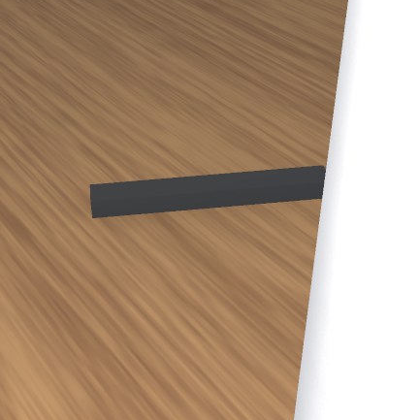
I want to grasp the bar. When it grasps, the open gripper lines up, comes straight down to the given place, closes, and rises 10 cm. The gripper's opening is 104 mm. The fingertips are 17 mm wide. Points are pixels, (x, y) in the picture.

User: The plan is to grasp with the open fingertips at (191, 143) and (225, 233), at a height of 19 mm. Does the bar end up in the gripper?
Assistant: No.
